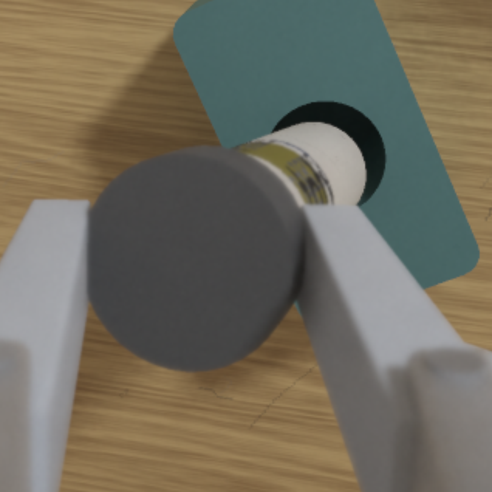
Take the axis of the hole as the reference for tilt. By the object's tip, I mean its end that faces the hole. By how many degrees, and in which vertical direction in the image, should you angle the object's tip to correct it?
9° up
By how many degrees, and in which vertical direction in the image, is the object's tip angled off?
9° down
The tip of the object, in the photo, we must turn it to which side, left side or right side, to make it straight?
left
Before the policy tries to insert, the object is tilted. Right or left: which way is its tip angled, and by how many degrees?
Right, 9 degrees
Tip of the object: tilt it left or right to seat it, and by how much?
Left by 9°
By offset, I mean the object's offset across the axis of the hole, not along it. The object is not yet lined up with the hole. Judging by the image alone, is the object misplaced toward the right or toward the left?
Toward the left
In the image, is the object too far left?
Yes
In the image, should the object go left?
No
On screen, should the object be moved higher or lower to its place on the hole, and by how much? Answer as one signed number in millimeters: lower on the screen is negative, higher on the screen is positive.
+1.7 mm
